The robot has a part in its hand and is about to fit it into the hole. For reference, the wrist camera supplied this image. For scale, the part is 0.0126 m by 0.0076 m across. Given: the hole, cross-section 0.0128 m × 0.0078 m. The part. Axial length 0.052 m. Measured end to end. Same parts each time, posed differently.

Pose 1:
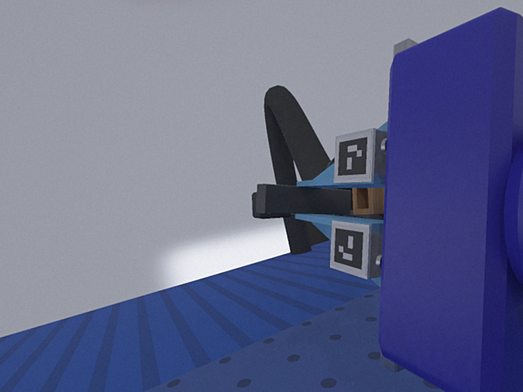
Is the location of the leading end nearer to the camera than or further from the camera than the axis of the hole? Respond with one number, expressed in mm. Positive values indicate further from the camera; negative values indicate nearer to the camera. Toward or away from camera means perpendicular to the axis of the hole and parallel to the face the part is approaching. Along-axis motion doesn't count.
-2.6
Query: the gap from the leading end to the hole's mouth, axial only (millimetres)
16.8 mm

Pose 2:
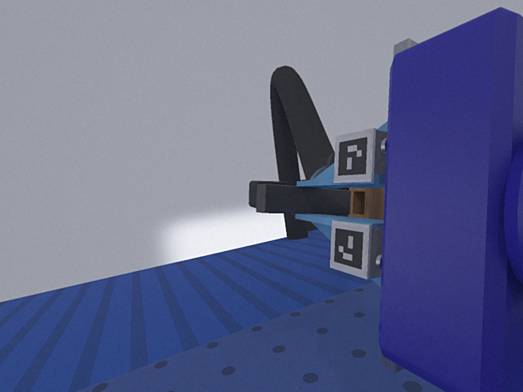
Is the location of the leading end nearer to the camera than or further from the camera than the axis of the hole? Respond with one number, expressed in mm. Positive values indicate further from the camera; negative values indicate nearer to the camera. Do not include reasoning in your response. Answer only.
0.0
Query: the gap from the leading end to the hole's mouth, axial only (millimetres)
10.8 mm

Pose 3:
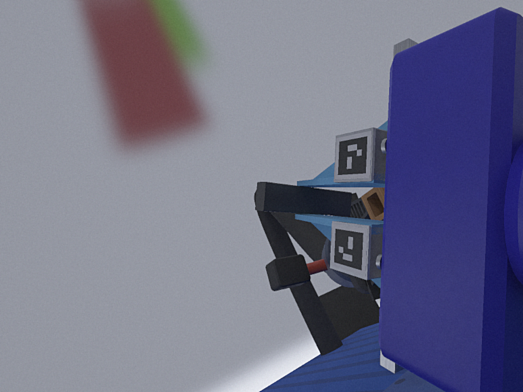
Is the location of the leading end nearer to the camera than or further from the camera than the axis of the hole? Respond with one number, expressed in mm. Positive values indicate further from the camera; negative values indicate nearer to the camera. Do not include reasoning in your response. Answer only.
-2.0
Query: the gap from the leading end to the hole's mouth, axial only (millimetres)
26.9 mm

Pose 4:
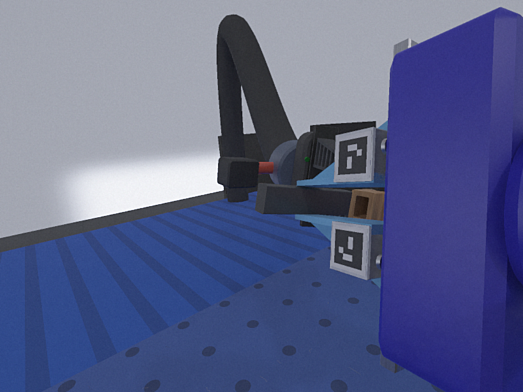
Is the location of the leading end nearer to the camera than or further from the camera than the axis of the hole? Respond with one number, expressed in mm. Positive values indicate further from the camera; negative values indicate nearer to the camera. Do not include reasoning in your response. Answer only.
-1.2
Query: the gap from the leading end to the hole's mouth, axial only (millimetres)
21.1 mm

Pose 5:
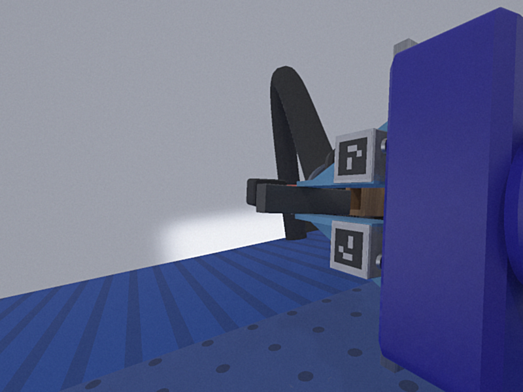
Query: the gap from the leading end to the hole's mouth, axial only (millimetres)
7.7 mm

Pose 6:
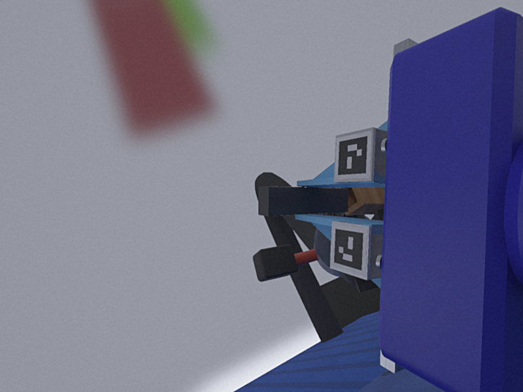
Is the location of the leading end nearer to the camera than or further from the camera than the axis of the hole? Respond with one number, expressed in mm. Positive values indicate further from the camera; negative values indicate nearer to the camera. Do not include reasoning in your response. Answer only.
-0.9
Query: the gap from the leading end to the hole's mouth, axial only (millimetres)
5.4 mm

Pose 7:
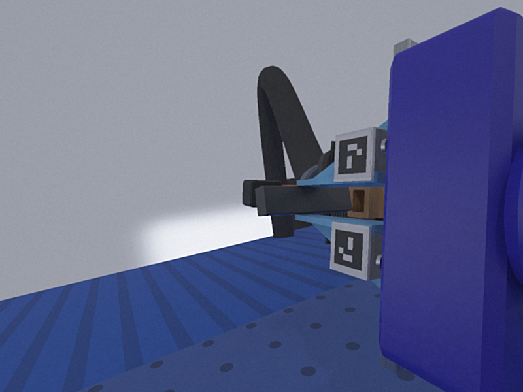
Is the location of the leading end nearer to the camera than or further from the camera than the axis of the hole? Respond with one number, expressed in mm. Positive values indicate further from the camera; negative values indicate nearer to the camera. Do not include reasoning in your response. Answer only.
-4.0
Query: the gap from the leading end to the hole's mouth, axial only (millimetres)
16.6 mm

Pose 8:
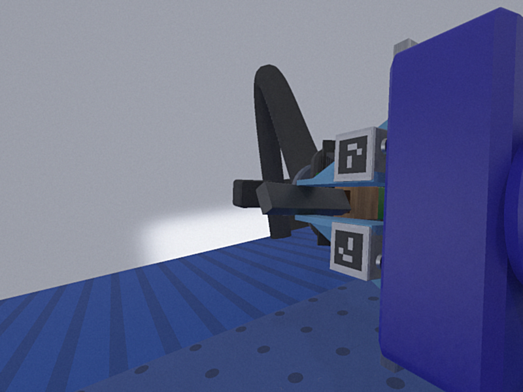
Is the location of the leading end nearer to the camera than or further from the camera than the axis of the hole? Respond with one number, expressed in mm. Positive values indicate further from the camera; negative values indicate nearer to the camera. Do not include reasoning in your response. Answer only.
-1.7
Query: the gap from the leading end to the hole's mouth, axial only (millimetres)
3.8 mm
